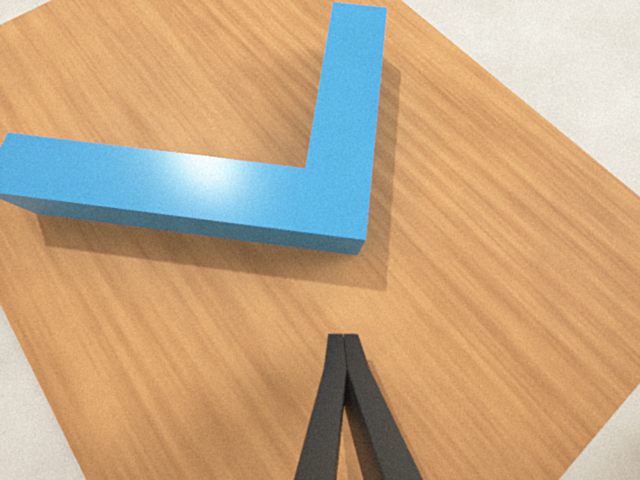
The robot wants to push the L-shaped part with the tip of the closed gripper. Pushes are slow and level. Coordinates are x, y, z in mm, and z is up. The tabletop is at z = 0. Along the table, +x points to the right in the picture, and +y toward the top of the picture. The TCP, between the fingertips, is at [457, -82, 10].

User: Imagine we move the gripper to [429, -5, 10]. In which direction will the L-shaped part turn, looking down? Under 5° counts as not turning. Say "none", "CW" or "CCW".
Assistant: CCW

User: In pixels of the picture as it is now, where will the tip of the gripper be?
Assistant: [281, 186]

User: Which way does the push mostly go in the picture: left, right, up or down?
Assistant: up

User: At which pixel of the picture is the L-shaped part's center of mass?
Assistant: [254, 157]

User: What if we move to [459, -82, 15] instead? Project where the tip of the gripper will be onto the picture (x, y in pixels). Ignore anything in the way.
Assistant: [347, 354]

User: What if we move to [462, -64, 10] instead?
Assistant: [354, 309]

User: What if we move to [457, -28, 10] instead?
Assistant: [339, 230]

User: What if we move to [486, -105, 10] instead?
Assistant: [416, 416]
